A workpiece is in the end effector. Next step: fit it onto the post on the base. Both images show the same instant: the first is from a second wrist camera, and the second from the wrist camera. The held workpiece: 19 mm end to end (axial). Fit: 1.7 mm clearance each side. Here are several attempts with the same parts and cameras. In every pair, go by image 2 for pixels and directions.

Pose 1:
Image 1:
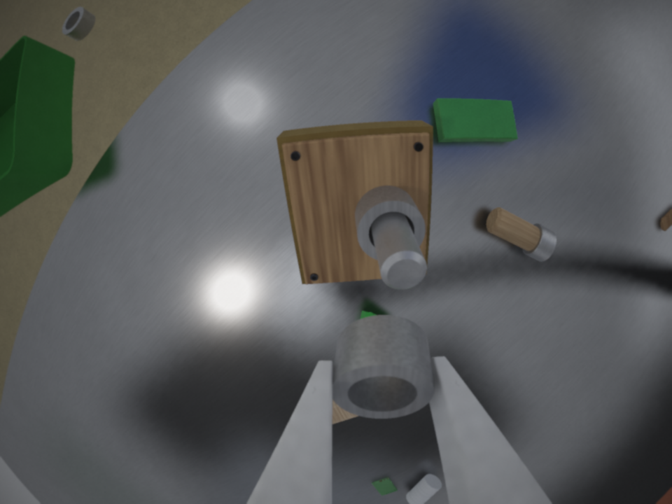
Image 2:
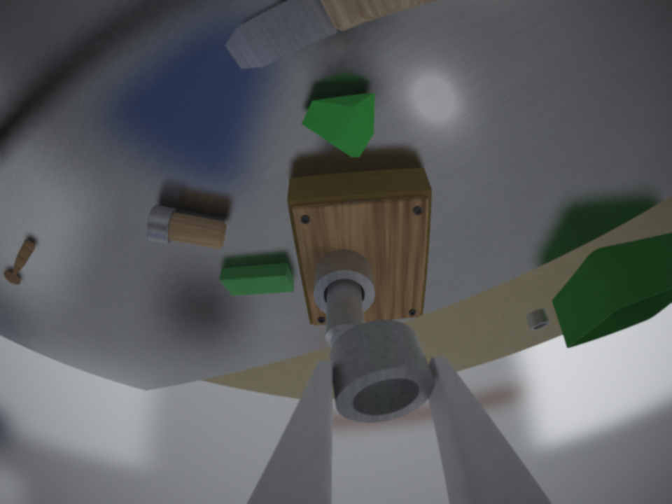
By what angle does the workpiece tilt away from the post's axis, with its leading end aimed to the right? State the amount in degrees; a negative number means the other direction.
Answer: -6
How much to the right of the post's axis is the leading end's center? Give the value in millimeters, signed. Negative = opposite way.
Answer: 10.0
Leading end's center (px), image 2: x=374, y=351
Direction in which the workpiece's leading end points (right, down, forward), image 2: [-0.11, -0.51, 0.86]

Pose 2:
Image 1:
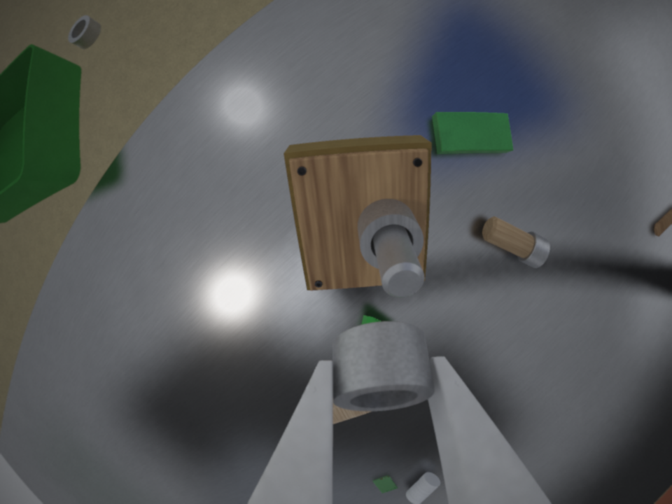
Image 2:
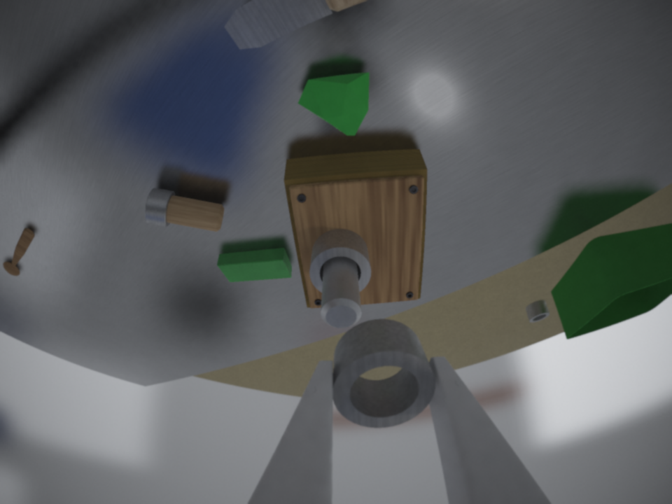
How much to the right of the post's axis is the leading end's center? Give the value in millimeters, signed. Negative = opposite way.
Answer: 12.4
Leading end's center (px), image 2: x=378, y=357
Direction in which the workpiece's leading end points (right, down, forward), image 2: [0.02, -0.26, 0.97]

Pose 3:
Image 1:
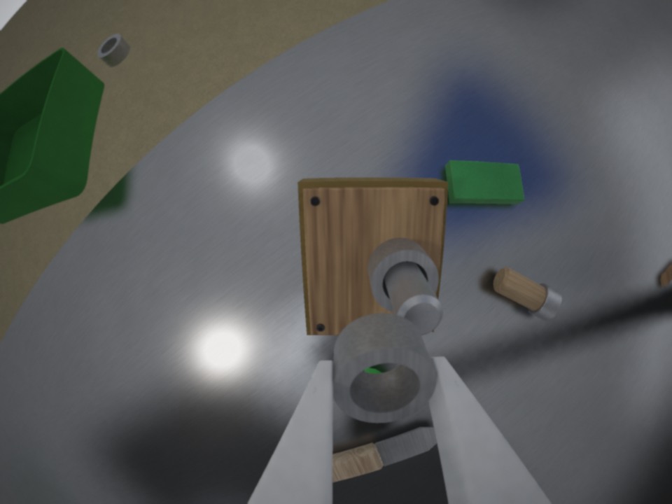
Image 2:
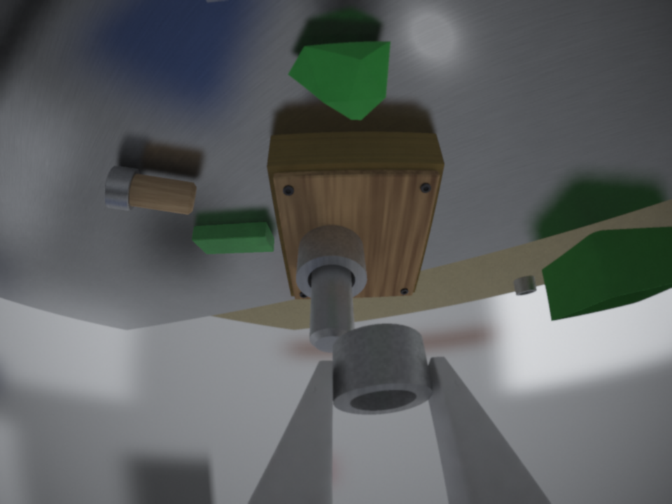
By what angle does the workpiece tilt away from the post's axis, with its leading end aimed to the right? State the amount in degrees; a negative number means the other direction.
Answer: 0
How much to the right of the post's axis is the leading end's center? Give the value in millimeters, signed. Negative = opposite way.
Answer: 15.3
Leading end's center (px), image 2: x=377, y=347
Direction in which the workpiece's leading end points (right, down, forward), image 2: [-0.02, -0.70, 0.72]

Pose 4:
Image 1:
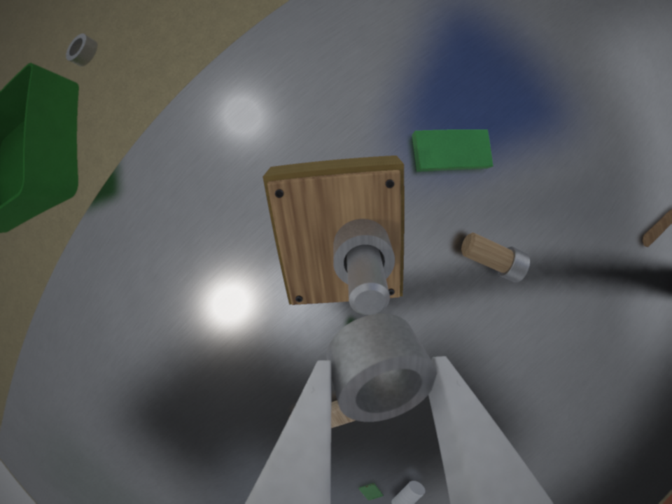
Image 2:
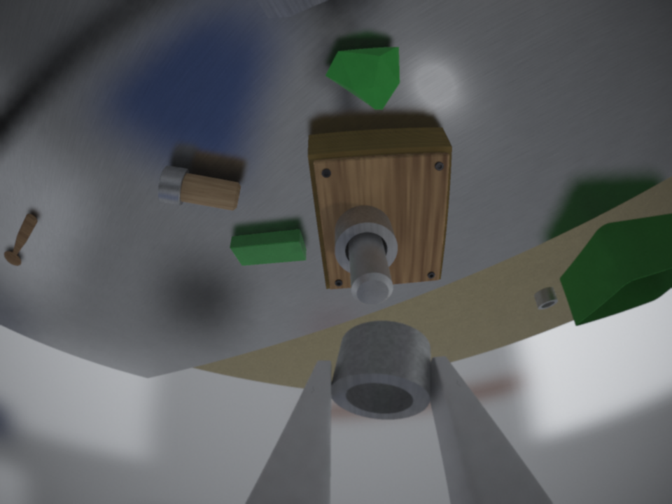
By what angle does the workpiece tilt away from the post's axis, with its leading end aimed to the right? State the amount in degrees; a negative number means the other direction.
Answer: 12
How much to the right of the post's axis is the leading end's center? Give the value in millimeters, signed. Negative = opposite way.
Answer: 1.5
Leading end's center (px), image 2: x=385, y=349
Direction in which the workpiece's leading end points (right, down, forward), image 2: [0.20, -0.58, 0.79]

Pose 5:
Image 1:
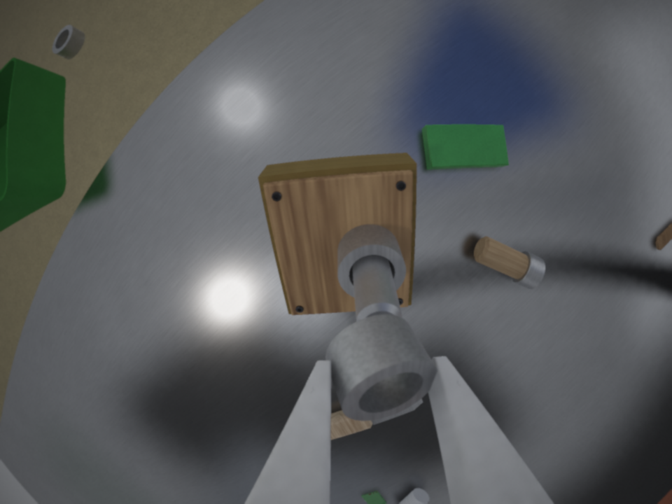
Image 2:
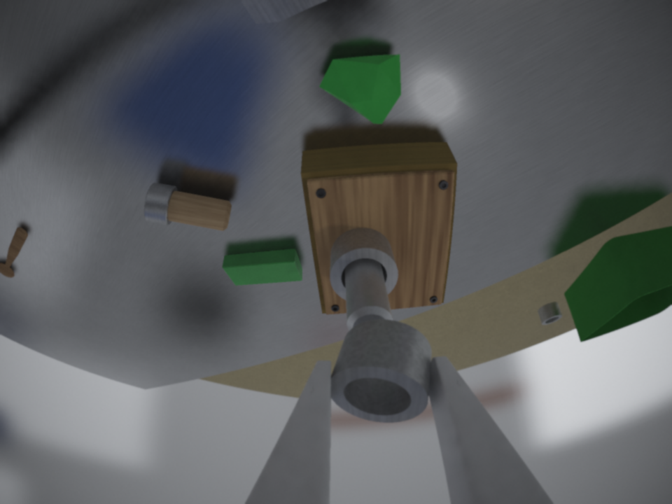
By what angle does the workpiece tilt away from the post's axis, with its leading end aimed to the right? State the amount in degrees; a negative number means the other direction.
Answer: 15
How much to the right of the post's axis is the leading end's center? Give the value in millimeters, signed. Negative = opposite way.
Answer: 4.4
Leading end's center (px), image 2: x=386, y=351
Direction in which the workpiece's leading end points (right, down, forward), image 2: [0.26, -0.50, 0.83]

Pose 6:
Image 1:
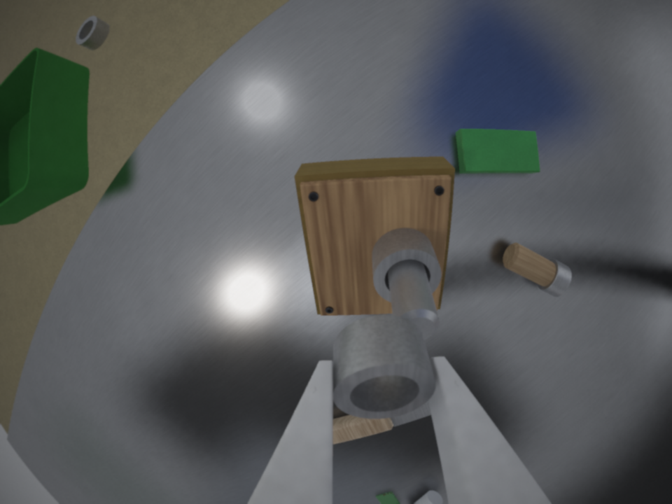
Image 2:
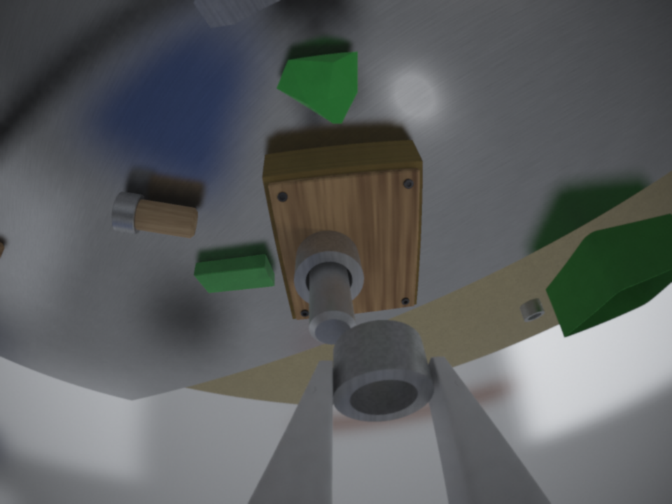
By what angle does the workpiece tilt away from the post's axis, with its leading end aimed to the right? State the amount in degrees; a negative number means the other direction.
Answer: 4
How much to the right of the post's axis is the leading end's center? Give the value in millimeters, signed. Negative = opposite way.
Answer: 14.1
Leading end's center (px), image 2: x=378, y=351
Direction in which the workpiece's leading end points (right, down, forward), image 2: [0.00, -0.52, 0.85]
